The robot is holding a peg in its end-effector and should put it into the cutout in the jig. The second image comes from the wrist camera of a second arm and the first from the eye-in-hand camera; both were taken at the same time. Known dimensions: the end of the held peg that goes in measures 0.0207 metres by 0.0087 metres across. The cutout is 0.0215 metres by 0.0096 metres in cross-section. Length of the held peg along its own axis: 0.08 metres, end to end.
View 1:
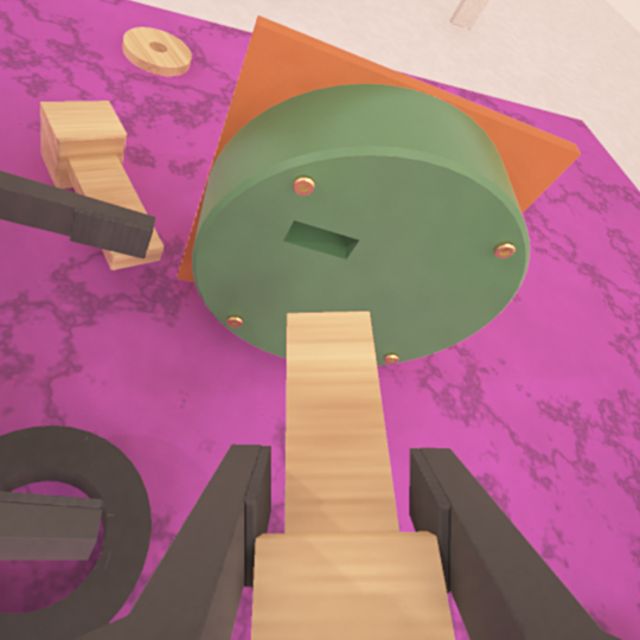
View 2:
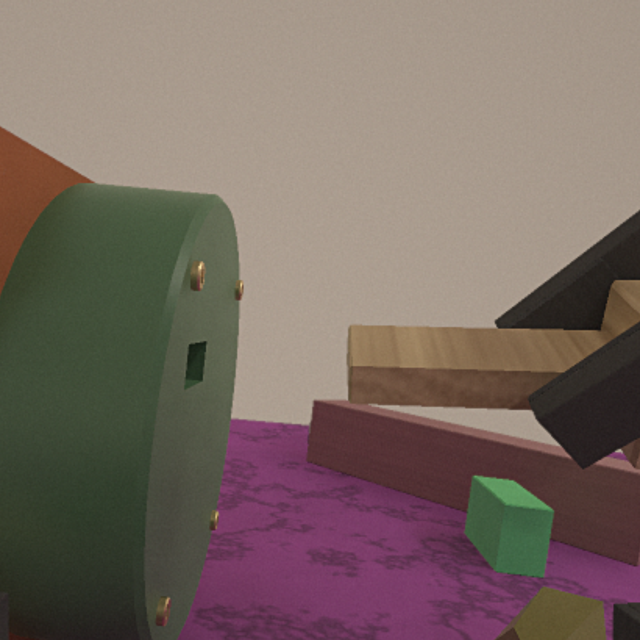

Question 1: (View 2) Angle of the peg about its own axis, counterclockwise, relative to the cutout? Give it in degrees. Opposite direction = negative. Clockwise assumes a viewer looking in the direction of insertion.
+23
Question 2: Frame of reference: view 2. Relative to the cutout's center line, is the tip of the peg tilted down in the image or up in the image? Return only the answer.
Down
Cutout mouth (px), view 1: (321, 240)
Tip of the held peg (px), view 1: (327, 322)
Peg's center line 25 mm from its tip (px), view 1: (333, 408)
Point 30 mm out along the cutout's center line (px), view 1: (321, 320)
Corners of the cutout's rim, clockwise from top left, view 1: (293, 220), (359, 240), (346, 259), (282, 241)
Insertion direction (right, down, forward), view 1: [0.03, -0.78, 0.63]
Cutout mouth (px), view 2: (196, 364)
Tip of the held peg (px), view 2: (348, 362)
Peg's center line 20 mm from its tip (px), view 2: (443, 365)
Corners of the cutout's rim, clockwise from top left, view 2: (188, 344), (206, 341), (202, 381), (184, 390)
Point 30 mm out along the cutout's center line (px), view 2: (331, 380)
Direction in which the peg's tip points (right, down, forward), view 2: [-0.99, -0.03, 0.11]
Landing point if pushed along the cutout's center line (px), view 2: (198, 344)
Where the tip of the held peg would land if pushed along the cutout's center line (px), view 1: (326, 231)
